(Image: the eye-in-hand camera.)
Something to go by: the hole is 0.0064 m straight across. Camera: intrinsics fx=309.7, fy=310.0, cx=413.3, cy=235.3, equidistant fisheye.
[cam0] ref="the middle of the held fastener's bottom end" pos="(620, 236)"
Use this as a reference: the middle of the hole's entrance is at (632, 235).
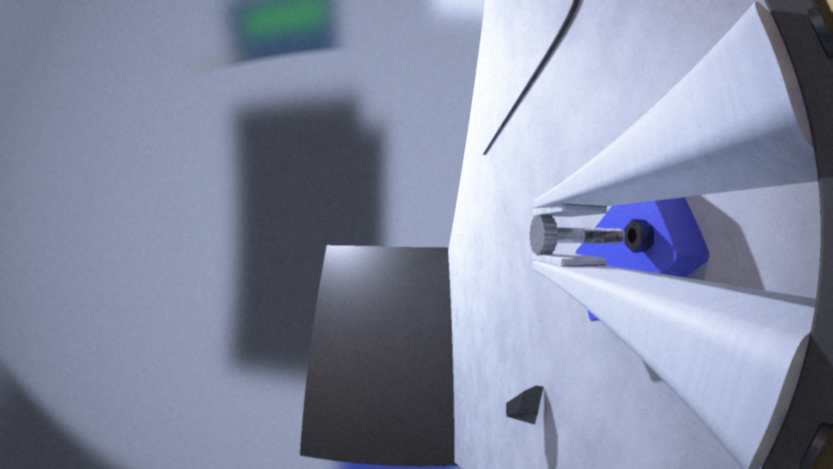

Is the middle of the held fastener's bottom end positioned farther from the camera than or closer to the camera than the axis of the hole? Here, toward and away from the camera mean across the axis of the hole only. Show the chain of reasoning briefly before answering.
Leading end at (620, 236), hole at (632, 235)
Gap along the axis ≈ 19.5 mm
Pushed straight in, it lands at (659, 236)
Its miss has a component of 27.2 px closer to the camera
Scale that way ≈ 1.63 px/mm
Offset = 27.2 / 1.63 = 16.7 mm
Answer: closer
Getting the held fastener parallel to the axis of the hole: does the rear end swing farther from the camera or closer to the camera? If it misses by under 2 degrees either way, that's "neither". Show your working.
If it were straight, the held fastener would be seen about 52° from end-on
It's seen about 52° from end-on
Its rear end leans 52 - 52 = 0°
Answer: neither
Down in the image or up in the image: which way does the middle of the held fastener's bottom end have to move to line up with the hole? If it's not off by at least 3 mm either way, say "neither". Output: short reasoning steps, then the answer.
Leading end at (620, 236), hole at (632, 235)
Gap along the axis ≈ 19.5 mm
Pushed straight in, it lands at (659, 236)
Its miss has a component of 0.6 px down in the image
Scale that way ≈ 2.65 px/mm
Offset = 0.6 / 2.65 = 0.2 mm
Answer: neither
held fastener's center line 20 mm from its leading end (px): (570, 235)
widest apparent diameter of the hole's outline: 16 px
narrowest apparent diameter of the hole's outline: 9 px
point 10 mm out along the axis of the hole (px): (613, 235)
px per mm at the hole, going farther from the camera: 1.5
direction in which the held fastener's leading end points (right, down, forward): [1.00, 0.01, -0.01]
